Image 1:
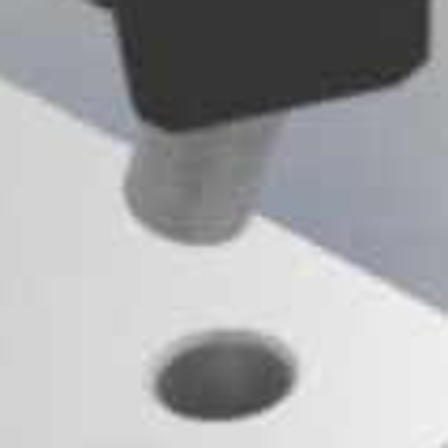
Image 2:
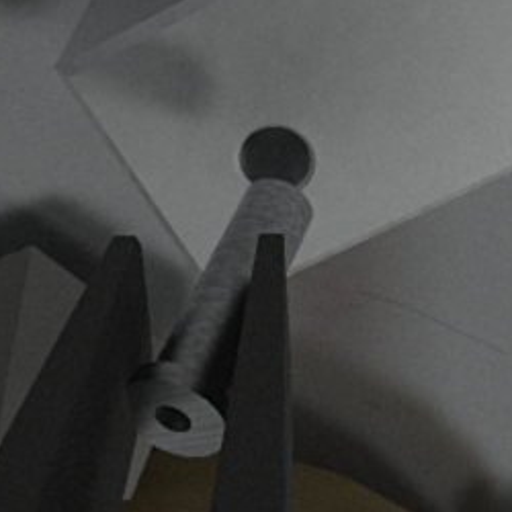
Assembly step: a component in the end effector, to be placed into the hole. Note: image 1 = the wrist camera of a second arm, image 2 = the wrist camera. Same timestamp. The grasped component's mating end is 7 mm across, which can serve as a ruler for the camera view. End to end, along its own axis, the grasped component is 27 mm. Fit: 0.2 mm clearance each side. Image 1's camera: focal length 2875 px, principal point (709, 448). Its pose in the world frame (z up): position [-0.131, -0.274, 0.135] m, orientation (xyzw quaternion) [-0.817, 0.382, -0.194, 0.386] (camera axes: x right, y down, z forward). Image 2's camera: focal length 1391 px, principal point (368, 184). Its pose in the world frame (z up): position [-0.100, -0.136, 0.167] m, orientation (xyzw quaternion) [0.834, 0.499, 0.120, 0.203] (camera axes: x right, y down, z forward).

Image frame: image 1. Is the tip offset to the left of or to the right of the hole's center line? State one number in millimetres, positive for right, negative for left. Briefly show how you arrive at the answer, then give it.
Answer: Tip at (187, 197), hole at (223, 373)
Gap along the axis ≈ 11.1 mm
Pushed straight in, it lands at (206, 365)
Its miss has a component of 16.0 px left
Scale that way ≈ 18.37 px/mm
Offset = 16.0 / 18.37 = 0.9 mm
Answer: -0.9
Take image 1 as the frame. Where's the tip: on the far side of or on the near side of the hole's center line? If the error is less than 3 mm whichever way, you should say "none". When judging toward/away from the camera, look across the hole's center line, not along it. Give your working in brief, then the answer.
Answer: Image 1: tip at (187, 197), hole at (223, 373)
Image 2: tip at (278, 206), hole at (274, 161)
Let g be the gap along the axis, d the offset away from image 1's camera, and s the offset to the right in image 1
s ≈ -0.9 mm
In image 1 it looks 9.4 mm out along the axis: 0.8 g + 0.6 d = 9.4
In image 2 it looks 1.0 mm across the axis (right is positive): 1.0 d - 0.04 s = 1.0
Solving: g = 11.0 mm, d = 1.0 mm
Answer: none
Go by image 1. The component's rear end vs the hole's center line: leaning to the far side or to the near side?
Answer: near side
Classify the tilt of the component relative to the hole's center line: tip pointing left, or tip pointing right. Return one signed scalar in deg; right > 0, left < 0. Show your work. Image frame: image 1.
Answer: Tip at (187, 197)
10 mm back along its center line: (230, 63)
If it were straight, that would be at (170, 33)
The difference has a component of 57.1 px right
At about 20.04 px/mm, that's 57.1 / 20.04 = 2.8 mm
Its rear end leans asin(2.8 / 10) = 16° that way, so its tip points left
Answer: -16
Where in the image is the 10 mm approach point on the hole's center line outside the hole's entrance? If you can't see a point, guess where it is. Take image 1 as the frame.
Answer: (207, 223)
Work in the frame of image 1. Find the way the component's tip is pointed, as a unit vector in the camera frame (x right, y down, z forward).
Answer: [-0.34, 0.62, 0.71]
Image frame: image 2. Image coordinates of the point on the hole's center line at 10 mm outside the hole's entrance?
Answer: (267, 207)
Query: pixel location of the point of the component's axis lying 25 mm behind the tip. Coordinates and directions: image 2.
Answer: (181, 402)
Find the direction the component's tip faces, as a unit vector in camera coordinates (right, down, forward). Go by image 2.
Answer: [0.28, -0.64, 0.72]
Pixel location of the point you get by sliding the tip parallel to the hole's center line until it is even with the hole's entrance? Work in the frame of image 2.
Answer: (284, 155)
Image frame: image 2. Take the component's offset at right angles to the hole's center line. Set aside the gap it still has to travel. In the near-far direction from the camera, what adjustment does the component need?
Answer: Move it farther from the camera.
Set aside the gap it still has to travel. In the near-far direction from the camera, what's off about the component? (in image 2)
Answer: It's too near the camera.
